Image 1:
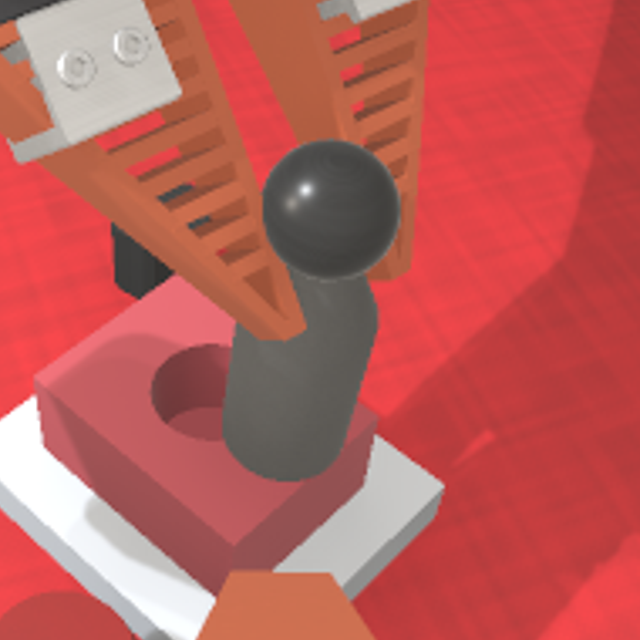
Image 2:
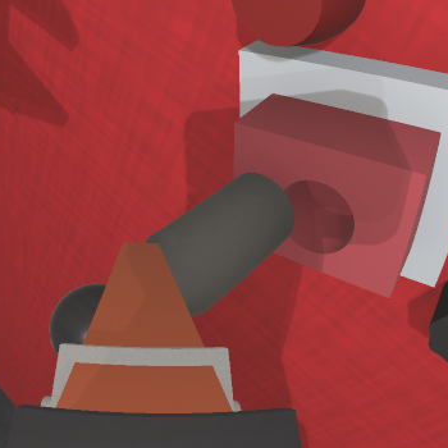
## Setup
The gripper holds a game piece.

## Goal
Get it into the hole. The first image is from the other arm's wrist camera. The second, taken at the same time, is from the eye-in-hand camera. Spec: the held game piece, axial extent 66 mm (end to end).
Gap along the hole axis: 1 mm
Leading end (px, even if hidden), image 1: (283,429)
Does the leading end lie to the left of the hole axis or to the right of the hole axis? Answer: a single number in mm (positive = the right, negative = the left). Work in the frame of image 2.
-13
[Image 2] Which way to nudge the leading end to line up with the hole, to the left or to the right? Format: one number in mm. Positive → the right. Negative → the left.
+13
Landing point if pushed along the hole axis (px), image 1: (283,432)
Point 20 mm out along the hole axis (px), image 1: (214,316)
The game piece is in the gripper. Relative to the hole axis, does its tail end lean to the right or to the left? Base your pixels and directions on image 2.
Left
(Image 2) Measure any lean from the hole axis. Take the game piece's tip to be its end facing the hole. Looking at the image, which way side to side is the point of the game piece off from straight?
Right
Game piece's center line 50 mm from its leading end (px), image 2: (120,314)
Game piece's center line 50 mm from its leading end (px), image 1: (324,238)
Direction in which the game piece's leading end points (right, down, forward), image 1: [-0.02, 0.60, 0.80]
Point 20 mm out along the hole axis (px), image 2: (278,265)
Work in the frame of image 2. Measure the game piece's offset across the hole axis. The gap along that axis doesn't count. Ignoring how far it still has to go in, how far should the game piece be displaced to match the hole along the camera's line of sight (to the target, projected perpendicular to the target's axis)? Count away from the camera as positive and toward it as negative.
-9 mm
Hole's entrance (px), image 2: (314,218)
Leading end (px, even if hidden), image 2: (261,208)
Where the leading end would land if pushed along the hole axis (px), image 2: (263,206)
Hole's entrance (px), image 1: (212,390)
